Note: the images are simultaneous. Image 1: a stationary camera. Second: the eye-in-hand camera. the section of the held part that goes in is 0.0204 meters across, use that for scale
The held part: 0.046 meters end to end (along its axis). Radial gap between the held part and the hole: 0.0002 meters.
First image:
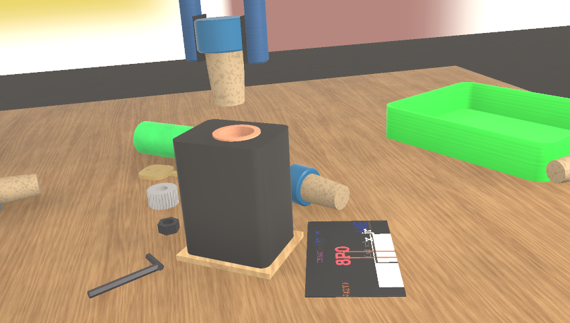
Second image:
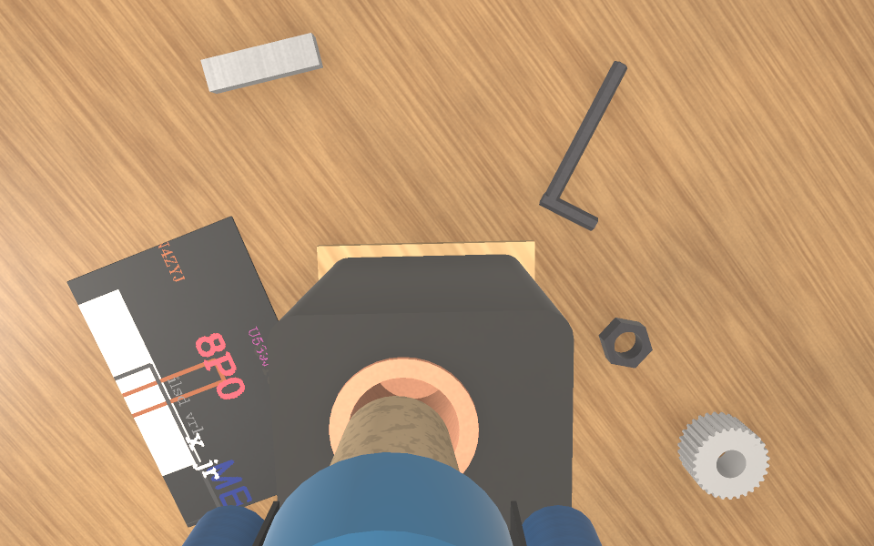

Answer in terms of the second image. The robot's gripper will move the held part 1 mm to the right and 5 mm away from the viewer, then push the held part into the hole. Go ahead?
No. Swing the held part's tail end 2° to the left, pivoting on its tip. Then make that move, and push it straight in.
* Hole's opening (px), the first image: [236, 131]
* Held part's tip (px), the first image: [229, 102]
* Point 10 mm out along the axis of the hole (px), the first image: [235, 115]
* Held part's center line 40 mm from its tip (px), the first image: [221, 29]
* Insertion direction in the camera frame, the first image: [0.05, 0.93, 0.36]
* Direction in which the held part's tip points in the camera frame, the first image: [0.07, 0.94, 0.32]
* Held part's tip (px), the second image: [396, 447]
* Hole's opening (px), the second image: [403, 431]
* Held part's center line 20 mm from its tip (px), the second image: [392, 518]
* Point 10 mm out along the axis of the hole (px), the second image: [401, 454]
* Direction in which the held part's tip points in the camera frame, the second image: [-0.03, -0.20, 0.98]
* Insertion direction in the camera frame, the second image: [0.00, -0.17, 0.99]
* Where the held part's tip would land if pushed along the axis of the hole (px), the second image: [402, 404]
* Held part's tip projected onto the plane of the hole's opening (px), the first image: [232, 134]
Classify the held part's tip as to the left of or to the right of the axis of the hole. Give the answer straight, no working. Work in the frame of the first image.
Left
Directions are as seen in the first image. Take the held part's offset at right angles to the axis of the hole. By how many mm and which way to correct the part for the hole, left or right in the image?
3 mm right
